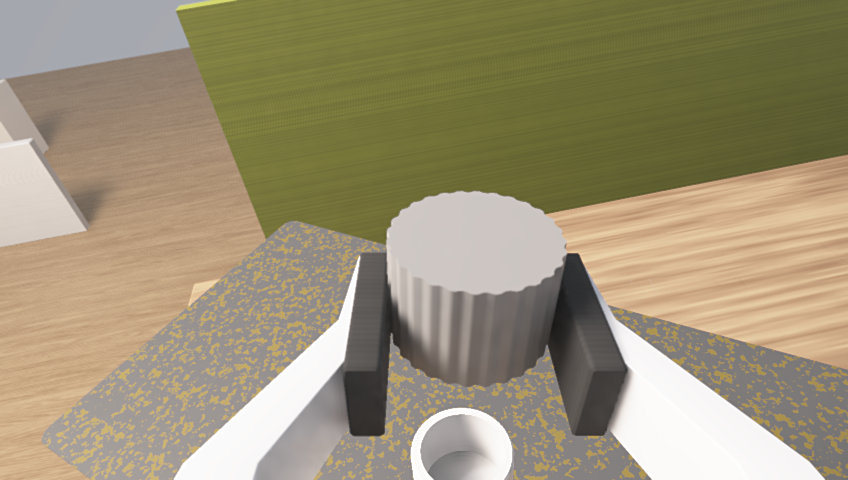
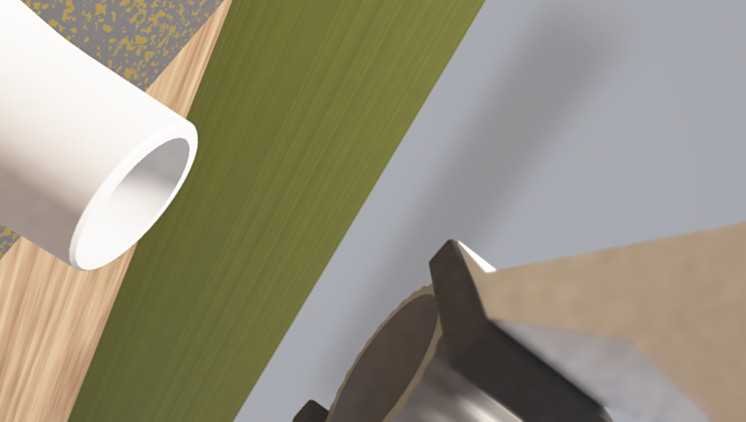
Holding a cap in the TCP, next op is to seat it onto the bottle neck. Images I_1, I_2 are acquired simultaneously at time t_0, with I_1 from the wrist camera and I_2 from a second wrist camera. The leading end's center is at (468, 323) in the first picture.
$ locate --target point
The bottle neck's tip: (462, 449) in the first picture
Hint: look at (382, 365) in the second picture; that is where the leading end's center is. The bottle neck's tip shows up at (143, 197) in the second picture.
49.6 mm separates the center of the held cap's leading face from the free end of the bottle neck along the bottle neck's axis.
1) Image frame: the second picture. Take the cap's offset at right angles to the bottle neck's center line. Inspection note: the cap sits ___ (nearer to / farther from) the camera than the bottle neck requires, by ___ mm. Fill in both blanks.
Farther from, 1 mm
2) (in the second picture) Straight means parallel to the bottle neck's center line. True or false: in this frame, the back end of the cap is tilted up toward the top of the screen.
False
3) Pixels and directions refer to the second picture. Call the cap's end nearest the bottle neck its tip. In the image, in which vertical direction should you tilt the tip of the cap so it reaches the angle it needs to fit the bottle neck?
Down
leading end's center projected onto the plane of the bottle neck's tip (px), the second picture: (135, 210)
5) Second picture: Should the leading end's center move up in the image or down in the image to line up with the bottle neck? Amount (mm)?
up, 2 mm
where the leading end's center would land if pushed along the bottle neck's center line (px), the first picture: (470, 451)
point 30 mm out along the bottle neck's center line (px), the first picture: (459, 379)
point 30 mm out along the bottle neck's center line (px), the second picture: (295, 294)
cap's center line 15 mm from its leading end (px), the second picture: (447, 413)
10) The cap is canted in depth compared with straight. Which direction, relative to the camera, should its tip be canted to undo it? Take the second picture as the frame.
Away from the camera
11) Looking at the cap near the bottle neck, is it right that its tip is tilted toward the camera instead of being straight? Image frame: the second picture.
Yes
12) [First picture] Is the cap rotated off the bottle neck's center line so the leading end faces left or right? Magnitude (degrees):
left, 4 deg
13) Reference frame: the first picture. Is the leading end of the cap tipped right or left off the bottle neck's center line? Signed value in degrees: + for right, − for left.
-4
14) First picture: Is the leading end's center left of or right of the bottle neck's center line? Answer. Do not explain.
right
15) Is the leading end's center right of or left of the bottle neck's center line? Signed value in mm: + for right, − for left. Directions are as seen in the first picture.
2
